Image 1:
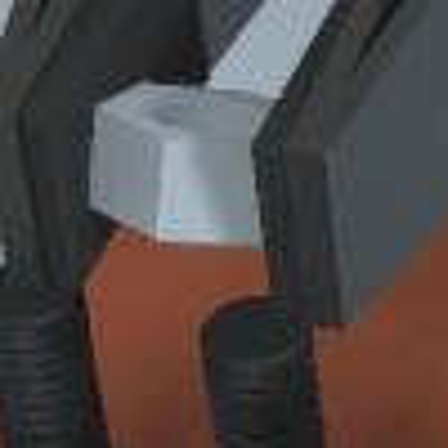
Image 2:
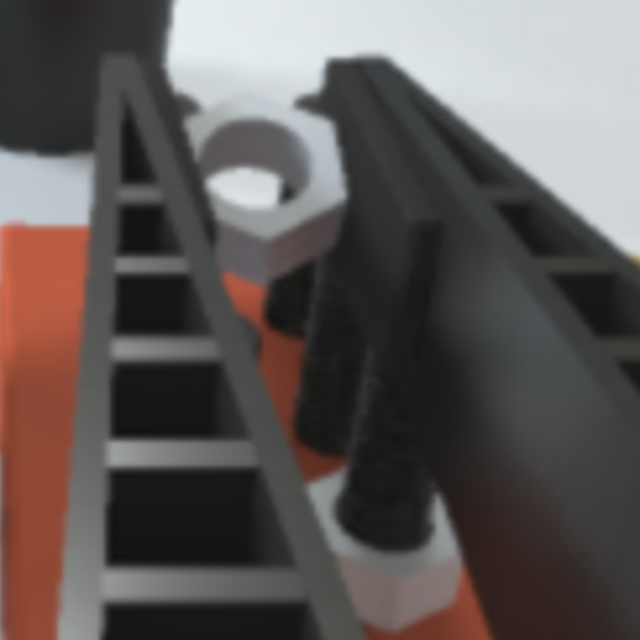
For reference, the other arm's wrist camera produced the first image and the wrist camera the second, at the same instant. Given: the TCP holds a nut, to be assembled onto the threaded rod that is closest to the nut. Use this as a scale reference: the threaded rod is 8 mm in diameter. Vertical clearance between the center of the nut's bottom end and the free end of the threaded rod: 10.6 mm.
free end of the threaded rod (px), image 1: (255, 327)
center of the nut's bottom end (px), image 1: (199, 214)
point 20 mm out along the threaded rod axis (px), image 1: (223, 80)
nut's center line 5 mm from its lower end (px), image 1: (207, 141)
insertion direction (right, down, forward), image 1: [0.05, 0.75, 0.66]
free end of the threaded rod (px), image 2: (215, 331)
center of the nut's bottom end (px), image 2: (248, 212)
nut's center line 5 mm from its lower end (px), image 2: (254, 175)
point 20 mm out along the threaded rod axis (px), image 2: (241, 125)
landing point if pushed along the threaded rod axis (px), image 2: (234, 316)
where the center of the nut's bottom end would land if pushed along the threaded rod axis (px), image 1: (217, 342)
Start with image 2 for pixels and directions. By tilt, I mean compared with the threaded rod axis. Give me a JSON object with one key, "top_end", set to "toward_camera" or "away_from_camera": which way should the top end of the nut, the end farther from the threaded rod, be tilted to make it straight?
{"top_end": "away_from_camera"}
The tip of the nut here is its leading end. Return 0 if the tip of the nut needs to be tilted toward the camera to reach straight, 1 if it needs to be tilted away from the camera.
0
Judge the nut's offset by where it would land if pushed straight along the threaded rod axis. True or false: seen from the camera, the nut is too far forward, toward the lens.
False
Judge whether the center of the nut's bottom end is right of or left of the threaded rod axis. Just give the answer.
right
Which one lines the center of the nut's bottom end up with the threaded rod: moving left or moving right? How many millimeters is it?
left, 1.4 mm
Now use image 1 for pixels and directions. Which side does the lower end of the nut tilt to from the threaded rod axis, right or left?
left
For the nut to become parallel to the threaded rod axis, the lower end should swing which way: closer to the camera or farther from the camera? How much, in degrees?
farther, 17°
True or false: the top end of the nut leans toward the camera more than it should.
False
